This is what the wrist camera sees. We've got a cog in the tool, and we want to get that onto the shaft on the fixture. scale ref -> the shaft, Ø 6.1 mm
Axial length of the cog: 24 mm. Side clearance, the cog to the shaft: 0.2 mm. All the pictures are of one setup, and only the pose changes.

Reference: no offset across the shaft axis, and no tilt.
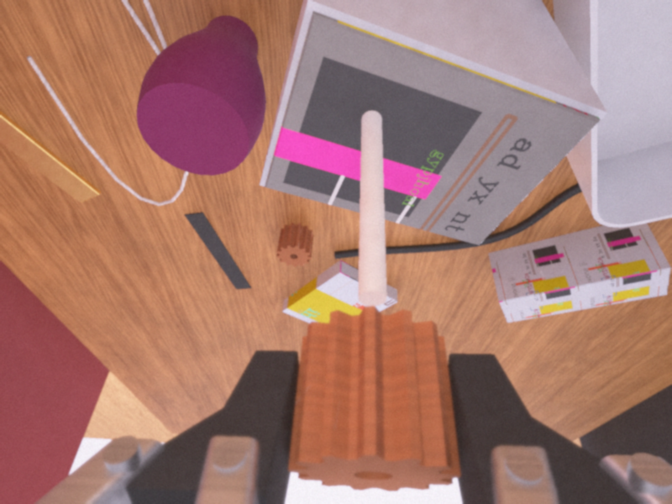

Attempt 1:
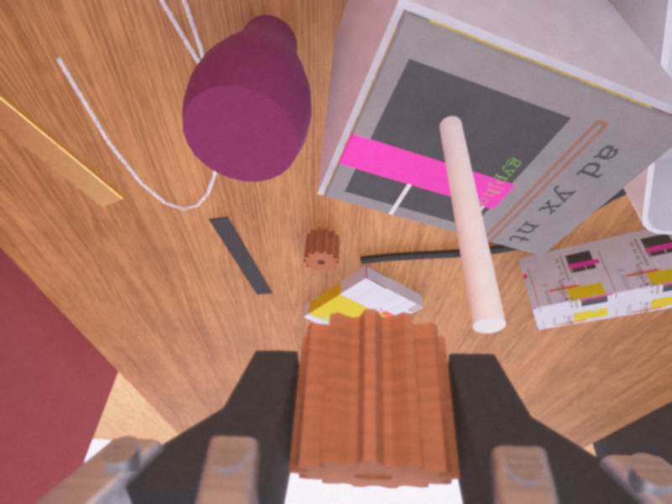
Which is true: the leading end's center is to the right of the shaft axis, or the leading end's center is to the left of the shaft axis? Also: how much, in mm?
Left, 23 mm
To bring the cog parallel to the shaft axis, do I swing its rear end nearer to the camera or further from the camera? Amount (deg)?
Nearer, 2.7°
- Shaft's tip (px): [489, 325]

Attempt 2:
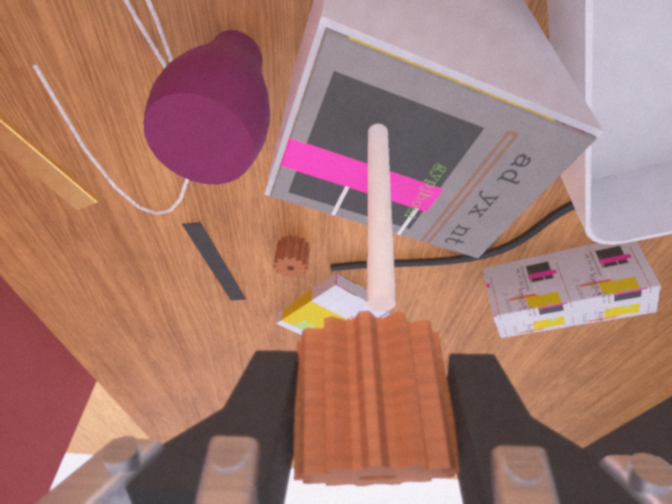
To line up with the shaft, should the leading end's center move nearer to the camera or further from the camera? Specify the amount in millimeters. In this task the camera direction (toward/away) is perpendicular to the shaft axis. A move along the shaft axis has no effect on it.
Further, 3 mm
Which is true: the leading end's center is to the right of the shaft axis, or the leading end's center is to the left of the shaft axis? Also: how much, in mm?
Left, 3 mm
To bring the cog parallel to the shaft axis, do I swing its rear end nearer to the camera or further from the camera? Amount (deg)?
Nearer, 6.6°
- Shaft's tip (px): [381, 304]

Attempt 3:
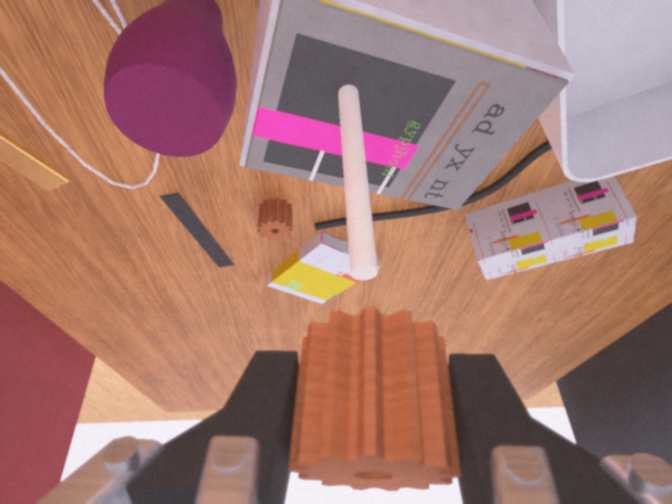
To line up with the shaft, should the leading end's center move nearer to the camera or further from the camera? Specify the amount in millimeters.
Further, 1 mm
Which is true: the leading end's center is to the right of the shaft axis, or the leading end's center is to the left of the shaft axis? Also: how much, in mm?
0 mm
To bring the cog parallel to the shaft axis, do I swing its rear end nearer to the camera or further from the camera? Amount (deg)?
Further, 4.8°
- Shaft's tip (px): [364, 273]

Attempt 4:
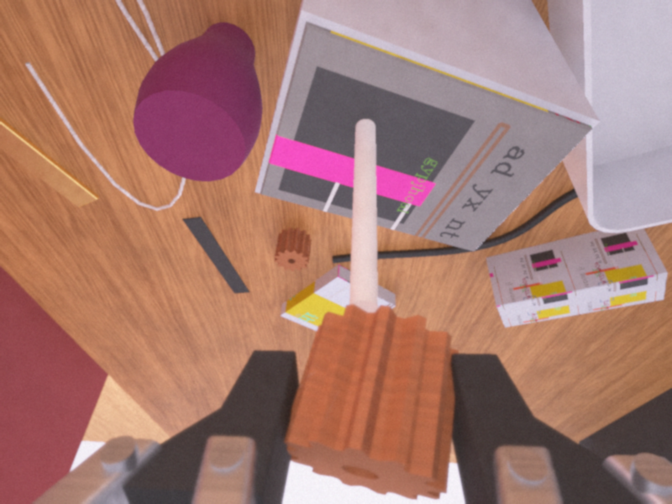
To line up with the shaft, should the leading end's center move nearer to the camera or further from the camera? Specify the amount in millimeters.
Further, 1 mm
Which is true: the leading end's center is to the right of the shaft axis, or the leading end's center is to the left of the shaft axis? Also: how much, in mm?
Right, 5 mm
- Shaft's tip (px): [363, 307]

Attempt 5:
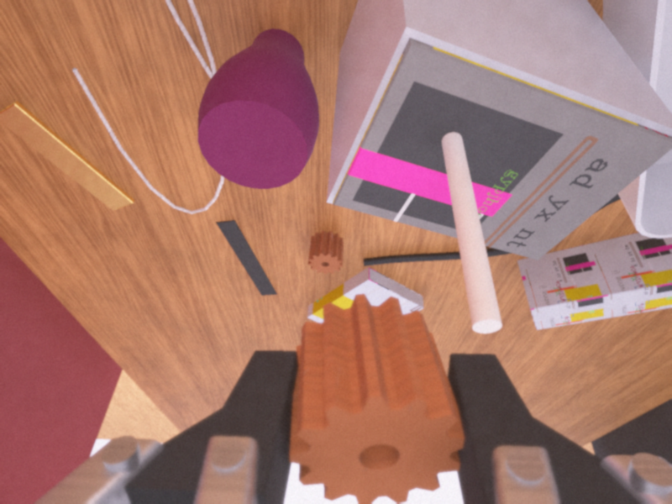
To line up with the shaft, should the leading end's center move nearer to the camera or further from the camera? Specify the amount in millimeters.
Further, 8 mm
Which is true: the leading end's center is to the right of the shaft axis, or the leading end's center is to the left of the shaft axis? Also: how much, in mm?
Left, 26 mm
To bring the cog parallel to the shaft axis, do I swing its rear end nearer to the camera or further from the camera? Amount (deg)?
Further, 19.7°
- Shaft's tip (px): [487, 326]

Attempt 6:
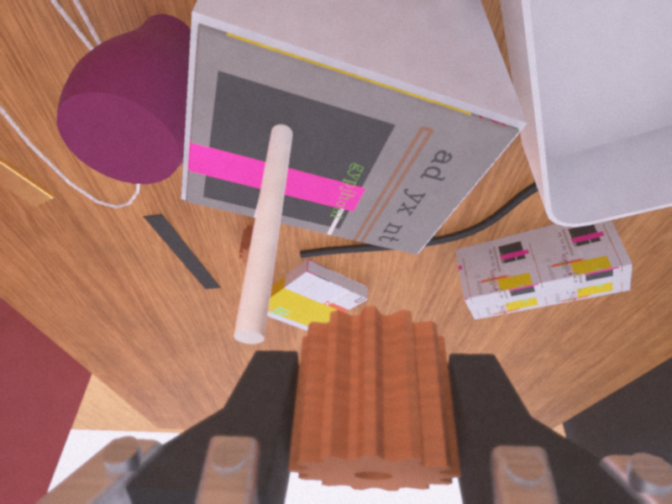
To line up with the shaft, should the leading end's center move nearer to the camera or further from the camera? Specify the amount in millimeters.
Further, 3 mm
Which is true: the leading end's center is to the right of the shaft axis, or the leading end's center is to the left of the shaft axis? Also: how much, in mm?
Right, 25 mm
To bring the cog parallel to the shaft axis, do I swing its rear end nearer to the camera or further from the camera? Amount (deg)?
Further, 1.6°
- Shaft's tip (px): [249, 337]

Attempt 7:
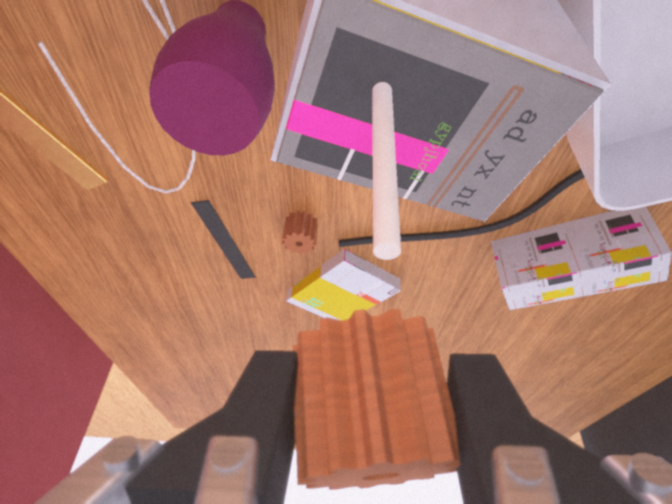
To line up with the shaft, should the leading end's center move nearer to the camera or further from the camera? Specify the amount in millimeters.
Nearer, 2 mm
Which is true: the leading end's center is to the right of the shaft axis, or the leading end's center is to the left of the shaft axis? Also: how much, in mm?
Left, 5 mm
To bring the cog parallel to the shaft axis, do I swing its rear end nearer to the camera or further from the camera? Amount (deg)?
Nearer, 3.4°
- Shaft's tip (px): [387, 251]
